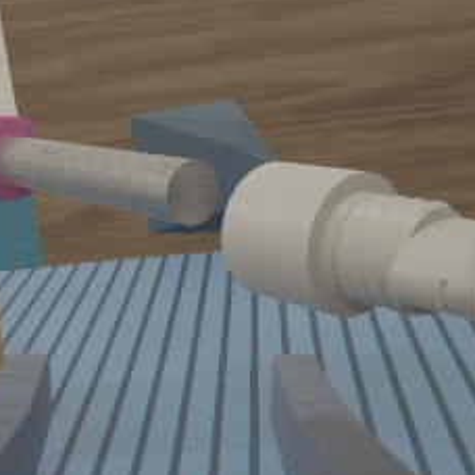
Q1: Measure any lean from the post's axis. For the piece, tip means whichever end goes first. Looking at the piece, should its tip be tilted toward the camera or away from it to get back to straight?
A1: away
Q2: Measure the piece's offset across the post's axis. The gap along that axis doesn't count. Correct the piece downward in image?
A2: No
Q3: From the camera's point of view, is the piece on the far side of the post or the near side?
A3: The far side
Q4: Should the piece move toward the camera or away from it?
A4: toward
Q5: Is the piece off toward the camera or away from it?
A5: away
